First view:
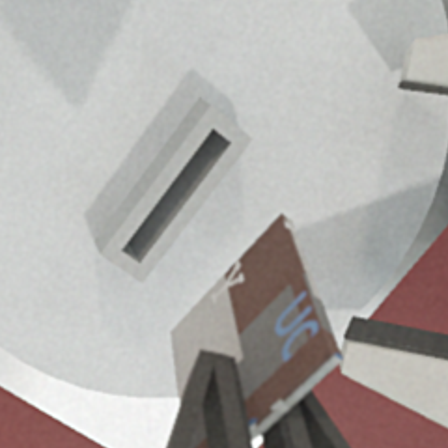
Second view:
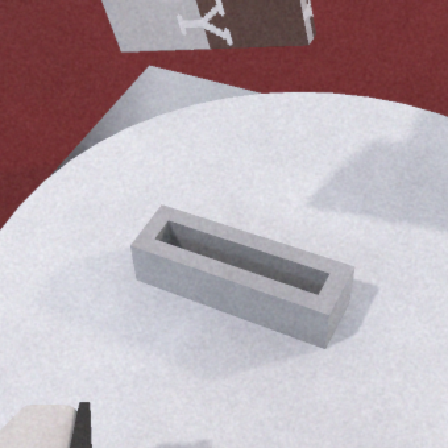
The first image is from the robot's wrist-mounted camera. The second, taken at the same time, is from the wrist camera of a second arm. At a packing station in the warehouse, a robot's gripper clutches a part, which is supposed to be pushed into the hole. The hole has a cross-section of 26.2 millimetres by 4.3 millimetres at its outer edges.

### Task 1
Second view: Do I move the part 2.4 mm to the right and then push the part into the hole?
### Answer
Not yet. Swing the part's back end 13 degrees to the right and 6 degrees nearer to the camera, pivoting on its leading end. Then make that move, and slide it straight in.
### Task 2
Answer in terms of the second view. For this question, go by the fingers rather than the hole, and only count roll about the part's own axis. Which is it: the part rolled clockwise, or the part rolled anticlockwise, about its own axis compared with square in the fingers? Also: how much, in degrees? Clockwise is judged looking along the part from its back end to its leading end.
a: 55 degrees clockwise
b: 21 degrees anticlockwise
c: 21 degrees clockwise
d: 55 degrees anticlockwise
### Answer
c
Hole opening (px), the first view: (175, 197)
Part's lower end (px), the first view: (228, 277)
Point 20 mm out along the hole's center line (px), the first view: (204, 230)
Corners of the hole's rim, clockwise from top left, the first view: (213, 127), (231, 142), (139, 263), (120, 250)
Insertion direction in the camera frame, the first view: [-0.17, -0.44, 0.88]
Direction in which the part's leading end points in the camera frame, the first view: [-0.03, -0.62, 0.79]
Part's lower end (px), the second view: (212, 45)
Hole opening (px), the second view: (239, 255)
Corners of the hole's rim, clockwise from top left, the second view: (168, 220), (330, 273), (318, 295), (154, 239)
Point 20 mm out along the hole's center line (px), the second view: (236, 148)
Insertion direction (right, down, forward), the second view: [0.09, 0.62, 0.78]
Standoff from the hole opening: 35.0 mm
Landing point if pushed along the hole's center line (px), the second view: (222, 257)
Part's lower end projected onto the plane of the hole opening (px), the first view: (173, 211)
